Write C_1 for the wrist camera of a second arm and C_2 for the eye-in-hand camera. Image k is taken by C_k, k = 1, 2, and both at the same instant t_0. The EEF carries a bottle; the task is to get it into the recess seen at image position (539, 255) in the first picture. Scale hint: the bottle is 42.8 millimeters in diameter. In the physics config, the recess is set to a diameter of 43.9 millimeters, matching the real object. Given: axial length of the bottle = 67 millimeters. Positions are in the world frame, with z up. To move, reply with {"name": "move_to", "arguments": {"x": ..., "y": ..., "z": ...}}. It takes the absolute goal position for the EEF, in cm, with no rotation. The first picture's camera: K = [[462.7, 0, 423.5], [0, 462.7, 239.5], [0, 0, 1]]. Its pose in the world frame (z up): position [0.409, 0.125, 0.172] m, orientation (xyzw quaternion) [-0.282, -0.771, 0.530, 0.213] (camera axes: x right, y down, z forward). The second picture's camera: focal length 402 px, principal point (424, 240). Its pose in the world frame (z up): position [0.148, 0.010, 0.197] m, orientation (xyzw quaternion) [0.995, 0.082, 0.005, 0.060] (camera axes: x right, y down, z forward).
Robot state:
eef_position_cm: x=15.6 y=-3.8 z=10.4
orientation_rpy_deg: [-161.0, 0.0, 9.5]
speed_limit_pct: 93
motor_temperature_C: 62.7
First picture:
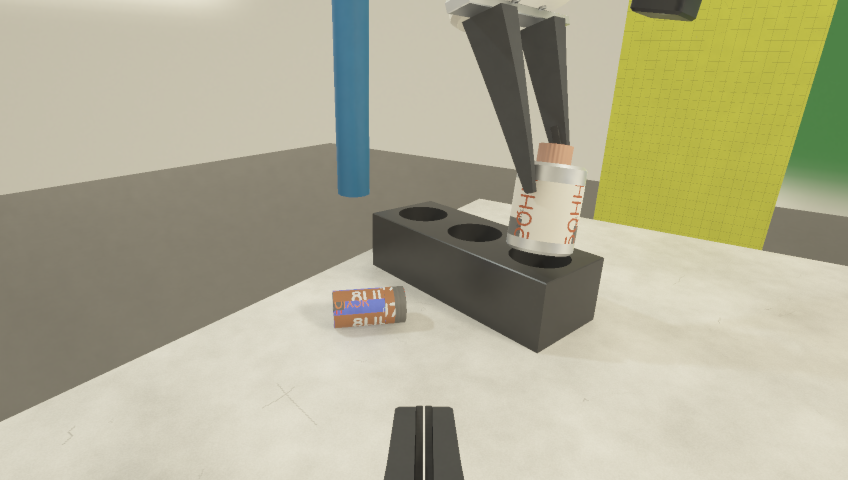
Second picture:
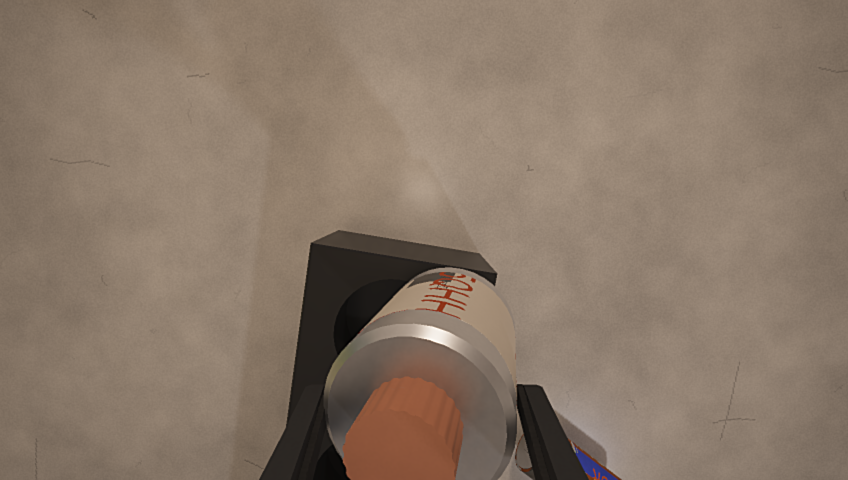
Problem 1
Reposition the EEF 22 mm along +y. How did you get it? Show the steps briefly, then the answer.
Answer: Now at x=15.6 y=-3.8 z=10.4
Move by x=0.0 y=2.2 z=0.0
x: 15.6 + 0.0 = 15.6
y: -3.8 + 2.2 = -1.6
z: 10.4 + 0.0 = 10.4
Answer: {"name": "move_to", "arguments": {"x": 15.6, "y": -1.6, "z": 10.4}}
